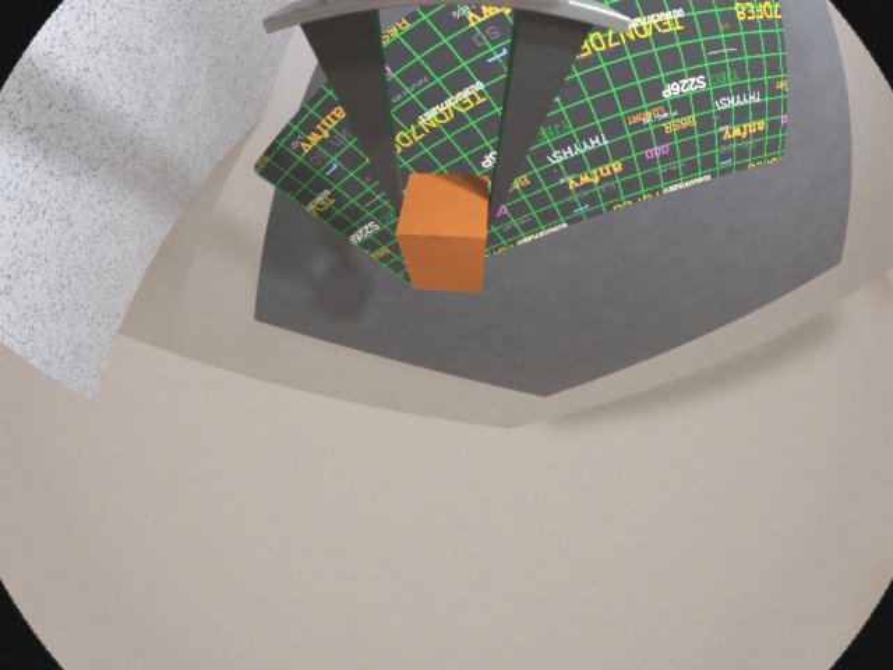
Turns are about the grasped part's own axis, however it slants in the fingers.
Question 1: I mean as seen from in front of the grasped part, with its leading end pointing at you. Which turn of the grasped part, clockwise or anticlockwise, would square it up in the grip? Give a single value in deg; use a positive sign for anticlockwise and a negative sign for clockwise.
-6
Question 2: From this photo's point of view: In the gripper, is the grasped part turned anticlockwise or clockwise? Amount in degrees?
clockwise, 6°
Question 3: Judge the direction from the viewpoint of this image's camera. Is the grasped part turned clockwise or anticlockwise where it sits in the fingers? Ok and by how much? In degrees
clockwise, 6°
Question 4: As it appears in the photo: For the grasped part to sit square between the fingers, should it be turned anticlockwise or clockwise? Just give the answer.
anticlockwise
